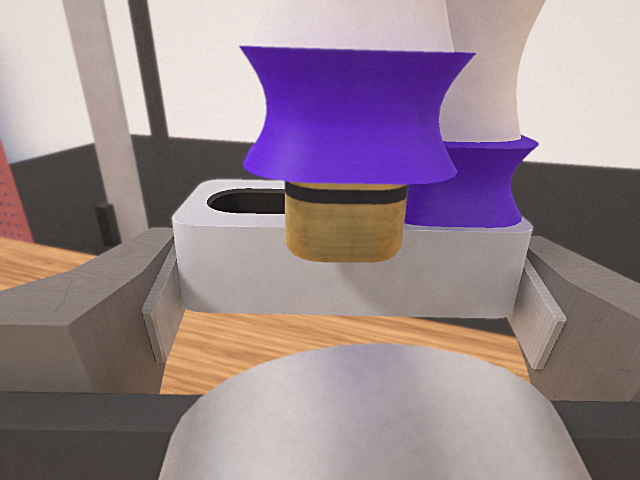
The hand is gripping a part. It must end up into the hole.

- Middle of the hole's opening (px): (260, 200)
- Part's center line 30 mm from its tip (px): (352, 60)
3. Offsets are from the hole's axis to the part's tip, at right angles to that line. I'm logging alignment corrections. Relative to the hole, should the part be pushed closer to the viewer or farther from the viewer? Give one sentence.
It should be pushed farther from the viewer.
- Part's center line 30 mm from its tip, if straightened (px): (352, 60)
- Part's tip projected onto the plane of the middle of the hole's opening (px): (342, 250)
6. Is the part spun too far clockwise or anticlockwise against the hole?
anticlockwise
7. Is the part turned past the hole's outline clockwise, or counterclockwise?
counterclockwise
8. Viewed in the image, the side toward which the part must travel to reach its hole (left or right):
Left
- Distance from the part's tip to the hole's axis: 32 mm
